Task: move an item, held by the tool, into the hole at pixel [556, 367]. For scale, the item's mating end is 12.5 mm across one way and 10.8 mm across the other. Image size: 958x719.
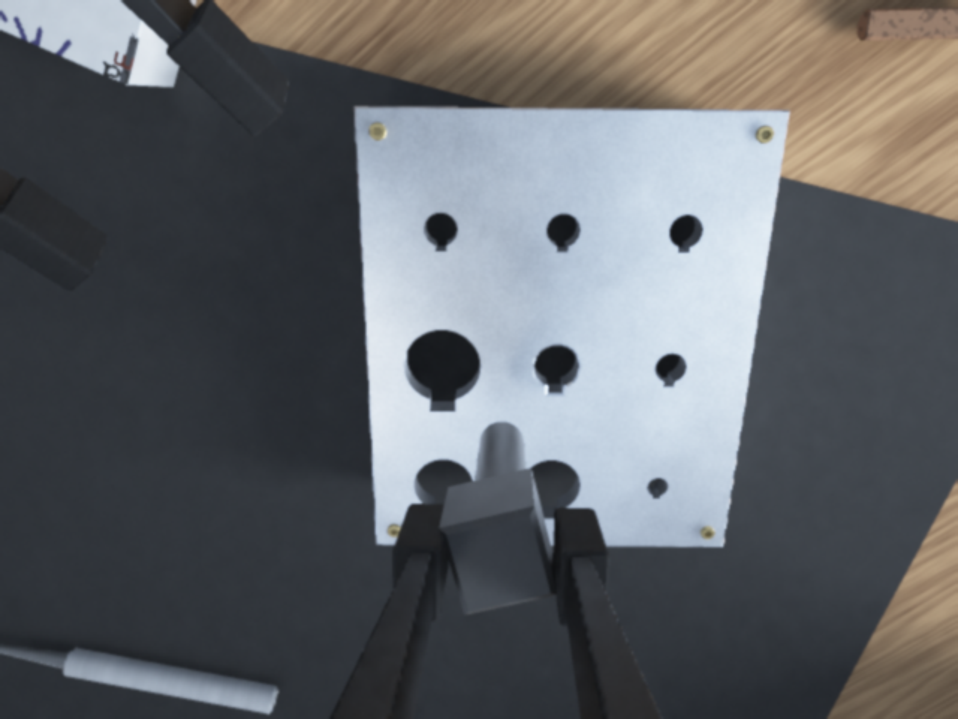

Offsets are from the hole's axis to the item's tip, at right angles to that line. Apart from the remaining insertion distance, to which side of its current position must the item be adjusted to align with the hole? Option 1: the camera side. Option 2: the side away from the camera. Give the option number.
1
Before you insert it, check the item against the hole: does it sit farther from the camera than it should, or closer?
Farther
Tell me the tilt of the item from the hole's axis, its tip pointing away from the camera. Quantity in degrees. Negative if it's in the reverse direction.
10
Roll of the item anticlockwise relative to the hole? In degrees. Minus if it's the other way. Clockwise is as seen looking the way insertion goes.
15
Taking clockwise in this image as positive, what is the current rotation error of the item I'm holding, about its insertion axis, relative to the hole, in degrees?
-15°
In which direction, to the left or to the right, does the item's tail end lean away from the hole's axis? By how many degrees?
0 degrees
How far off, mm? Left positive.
17.0 mm
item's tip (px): (501, 442)
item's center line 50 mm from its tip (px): (499, 533)
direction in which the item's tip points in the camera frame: [0.04, -0.19, 0.98]
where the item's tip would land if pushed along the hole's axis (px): (498, 401)
